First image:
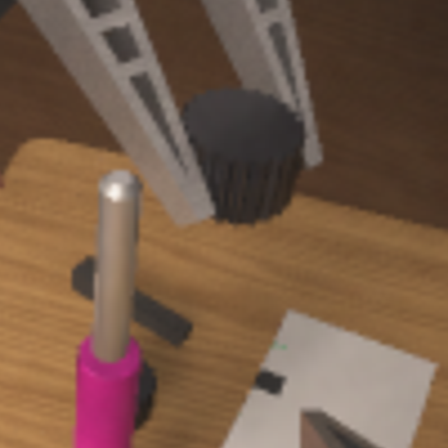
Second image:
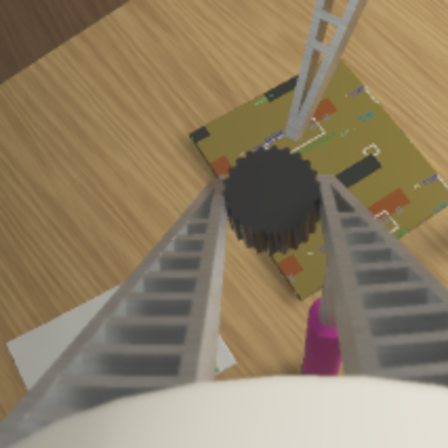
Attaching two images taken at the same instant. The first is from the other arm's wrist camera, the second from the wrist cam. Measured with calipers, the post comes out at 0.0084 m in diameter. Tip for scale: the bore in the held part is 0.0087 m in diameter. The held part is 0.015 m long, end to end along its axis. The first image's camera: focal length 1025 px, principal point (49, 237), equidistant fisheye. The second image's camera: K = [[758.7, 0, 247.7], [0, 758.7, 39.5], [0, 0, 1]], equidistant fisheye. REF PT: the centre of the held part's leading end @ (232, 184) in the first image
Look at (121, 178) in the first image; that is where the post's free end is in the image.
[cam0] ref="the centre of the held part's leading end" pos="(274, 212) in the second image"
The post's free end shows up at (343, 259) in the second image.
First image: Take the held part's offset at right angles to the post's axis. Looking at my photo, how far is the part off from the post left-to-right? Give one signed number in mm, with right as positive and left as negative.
+21.5 mm
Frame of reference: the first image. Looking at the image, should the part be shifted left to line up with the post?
Yes
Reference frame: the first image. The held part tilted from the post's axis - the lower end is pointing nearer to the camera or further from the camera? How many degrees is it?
2° nearer
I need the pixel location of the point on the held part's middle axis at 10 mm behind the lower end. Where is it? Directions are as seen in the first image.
(240, 144)
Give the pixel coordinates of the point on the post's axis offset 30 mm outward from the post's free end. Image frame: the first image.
(128, 49)
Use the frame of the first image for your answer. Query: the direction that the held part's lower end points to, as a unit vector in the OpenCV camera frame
[-0.02, 0.72, 0.69]
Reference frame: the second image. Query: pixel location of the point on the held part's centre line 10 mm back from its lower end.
(272, 196)
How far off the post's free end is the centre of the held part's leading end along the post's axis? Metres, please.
0.0005 m
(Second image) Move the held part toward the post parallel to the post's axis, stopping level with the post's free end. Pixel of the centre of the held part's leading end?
(274, 213)
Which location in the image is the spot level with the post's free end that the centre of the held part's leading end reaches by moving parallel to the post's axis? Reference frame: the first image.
(232, 186)
